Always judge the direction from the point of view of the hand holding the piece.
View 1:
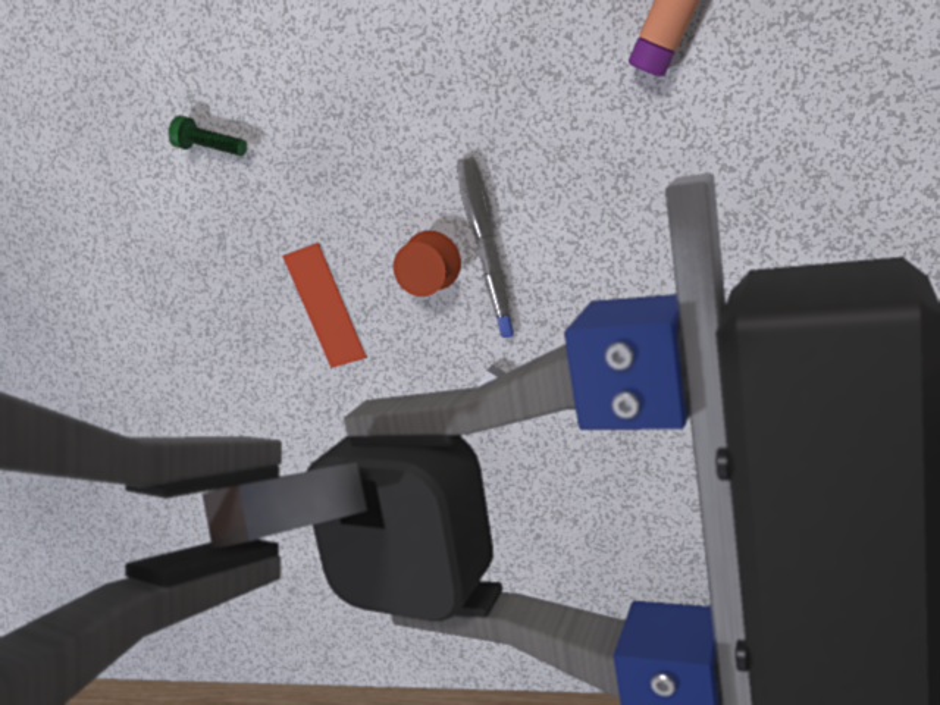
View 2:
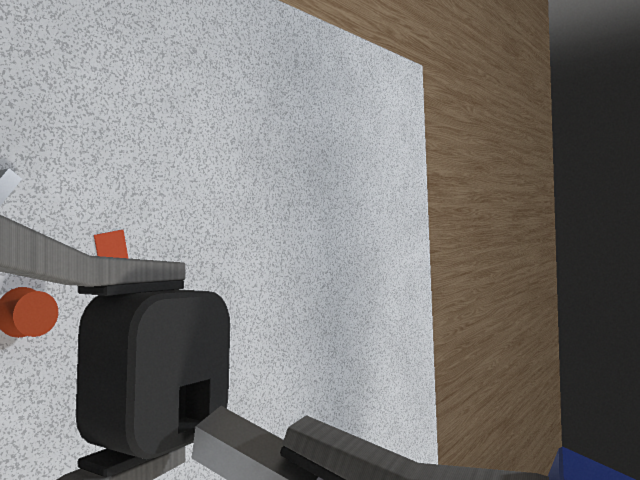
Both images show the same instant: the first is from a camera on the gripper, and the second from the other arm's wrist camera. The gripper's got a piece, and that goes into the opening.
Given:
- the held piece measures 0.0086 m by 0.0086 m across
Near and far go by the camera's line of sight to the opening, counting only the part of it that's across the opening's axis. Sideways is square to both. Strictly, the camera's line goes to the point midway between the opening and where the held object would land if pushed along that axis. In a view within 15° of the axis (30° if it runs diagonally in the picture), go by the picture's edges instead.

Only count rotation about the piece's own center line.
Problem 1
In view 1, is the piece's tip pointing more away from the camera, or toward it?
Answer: away

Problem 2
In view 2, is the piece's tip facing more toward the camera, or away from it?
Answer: away

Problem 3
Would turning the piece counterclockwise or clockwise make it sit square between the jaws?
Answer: clockwise
